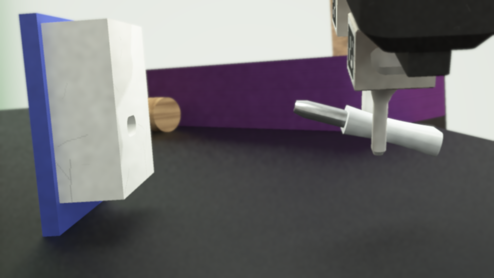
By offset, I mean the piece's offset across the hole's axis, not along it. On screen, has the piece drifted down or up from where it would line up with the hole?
Up

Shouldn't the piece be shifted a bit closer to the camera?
No

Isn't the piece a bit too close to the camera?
Yes

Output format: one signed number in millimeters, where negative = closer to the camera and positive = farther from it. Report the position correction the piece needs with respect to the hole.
4.2

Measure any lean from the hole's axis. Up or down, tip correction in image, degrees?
Down 18°

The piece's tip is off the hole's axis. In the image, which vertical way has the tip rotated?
Up
